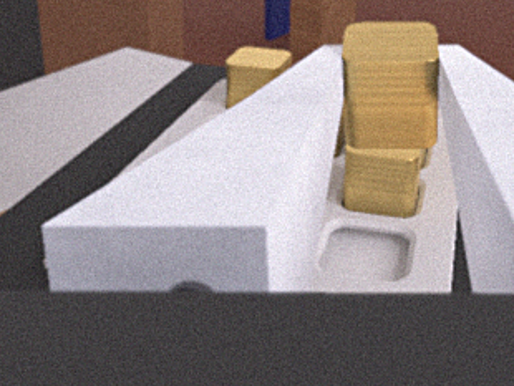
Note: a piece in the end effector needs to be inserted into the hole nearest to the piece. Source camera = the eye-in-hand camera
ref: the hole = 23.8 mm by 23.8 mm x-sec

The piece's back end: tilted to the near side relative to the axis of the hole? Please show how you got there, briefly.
If it were straight, the piece would be seen about 65° from end-on
It's seen about 58° from end-on
Its back end leans 65 - 58 = 7° to the near side, so its lower end points to the far side
=> yes
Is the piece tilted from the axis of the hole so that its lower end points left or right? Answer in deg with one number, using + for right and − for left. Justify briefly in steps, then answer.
Lower end at [391, 124]
20 mm back along its center line: [390, 54]
If it were straight, that would be at [396, 50]
The difference has a component of 5.8 px left
At about 4.09 px/mm, that's 5.8 / 4.09 = 1.4 mm
Its back end leans asin(1.4 / 20) = 4° that way, so its lower end points right
=> 4
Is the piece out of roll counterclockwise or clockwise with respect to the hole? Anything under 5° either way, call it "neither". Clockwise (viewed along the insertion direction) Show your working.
Across its lower end, its midline runs from [347, 124] to [435, 124]
Matched to the hole, that would run from [348, 121] to [435, 127]
So it's rolled about 8° counterclockwise
=> counterclockwise
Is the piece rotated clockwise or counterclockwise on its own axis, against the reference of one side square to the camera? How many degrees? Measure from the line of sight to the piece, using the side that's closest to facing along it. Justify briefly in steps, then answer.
Across its lower end, its midline runs from [347, 124] to [435, 124]
Square to the camera, that would run from [347, 124] to [435, 124]
So it's rolled about 0°
=> 0°
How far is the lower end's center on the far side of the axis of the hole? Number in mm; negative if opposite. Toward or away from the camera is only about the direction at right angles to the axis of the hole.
-4.4
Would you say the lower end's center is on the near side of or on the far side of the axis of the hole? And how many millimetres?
4.4 mm to the near side
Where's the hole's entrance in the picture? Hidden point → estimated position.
[365, 247]
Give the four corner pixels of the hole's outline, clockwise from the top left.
[333, 218], [412, 229], [402, 280], [314, 267]
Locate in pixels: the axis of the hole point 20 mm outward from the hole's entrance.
[369, 184]
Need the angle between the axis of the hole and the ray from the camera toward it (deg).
55
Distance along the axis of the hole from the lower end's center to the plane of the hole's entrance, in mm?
40.4 mm
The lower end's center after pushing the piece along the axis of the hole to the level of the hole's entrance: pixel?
[381, 258]
